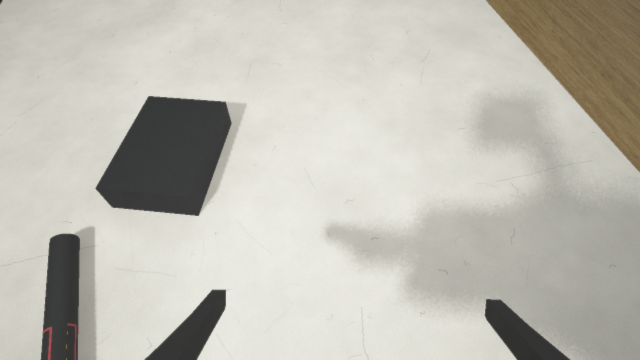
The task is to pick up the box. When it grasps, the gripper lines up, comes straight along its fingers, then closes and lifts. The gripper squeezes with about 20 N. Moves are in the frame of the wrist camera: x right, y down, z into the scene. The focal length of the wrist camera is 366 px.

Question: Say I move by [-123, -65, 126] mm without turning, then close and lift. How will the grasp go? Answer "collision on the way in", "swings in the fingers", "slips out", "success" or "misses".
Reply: success

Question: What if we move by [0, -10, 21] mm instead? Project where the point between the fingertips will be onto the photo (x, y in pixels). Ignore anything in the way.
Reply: [349, 262]

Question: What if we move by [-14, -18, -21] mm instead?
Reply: [316, 266]
